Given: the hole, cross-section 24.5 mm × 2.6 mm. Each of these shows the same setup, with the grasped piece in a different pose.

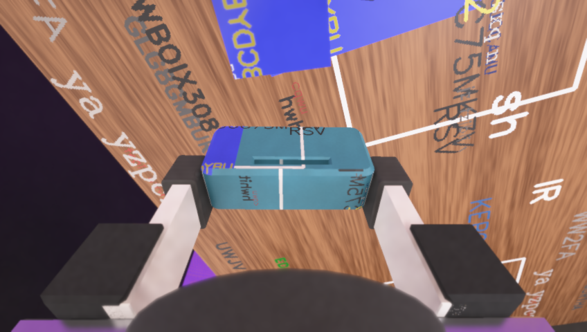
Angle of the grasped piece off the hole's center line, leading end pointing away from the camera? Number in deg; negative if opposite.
-1

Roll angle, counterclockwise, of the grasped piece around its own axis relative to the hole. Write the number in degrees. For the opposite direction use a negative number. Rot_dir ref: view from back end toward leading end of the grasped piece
-2

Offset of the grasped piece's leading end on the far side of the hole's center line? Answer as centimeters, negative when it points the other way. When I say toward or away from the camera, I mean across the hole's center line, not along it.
-0.1
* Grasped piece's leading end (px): (282, 71)
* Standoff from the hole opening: 3.0 cm

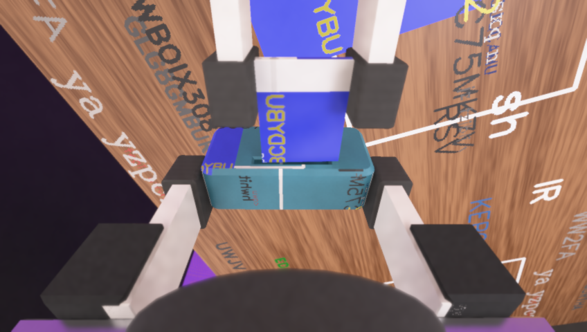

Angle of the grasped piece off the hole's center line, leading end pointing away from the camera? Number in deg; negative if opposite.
0

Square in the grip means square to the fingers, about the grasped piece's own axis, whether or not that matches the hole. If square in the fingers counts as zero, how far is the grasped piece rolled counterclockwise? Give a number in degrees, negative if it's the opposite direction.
2

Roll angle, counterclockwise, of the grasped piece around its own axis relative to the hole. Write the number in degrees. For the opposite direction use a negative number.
2

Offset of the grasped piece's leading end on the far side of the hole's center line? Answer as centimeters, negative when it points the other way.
-0.1
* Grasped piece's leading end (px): (300, 160)
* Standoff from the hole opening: 0.1 cm

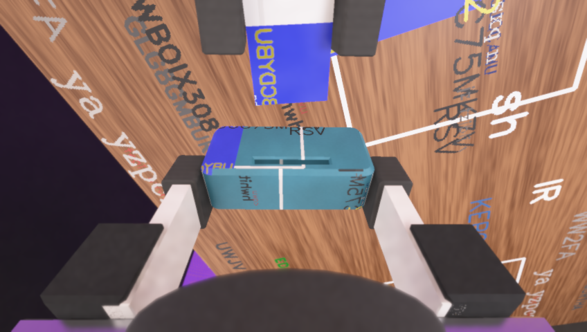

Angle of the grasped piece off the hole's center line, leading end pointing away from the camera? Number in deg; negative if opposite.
0

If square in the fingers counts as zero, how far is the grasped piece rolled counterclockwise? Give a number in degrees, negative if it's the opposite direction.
0

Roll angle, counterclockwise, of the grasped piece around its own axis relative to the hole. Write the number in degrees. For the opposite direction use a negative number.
6

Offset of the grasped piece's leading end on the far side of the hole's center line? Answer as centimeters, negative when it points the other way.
1.5
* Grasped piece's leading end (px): (291, 101)
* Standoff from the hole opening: 1.3 cm

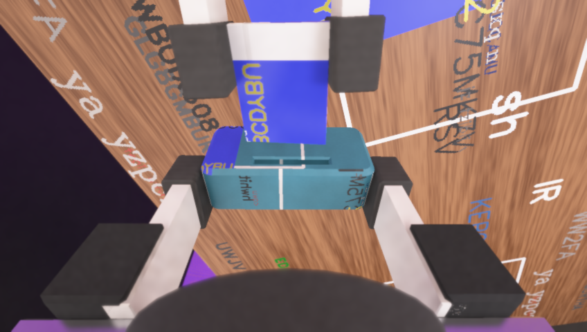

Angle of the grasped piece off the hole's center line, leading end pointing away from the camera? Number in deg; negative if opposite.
-4

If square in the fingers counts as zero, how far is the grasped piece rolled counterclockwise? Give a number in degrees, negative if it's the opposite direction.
-9

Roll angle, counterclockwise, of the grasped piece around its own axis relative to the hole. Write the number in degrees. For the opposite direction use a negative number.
-9

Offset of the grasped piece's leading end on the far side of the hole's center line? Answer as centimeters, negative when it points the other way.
-0.1
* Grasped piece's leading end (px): (285, 141)
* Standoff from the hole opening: 0.8 cm
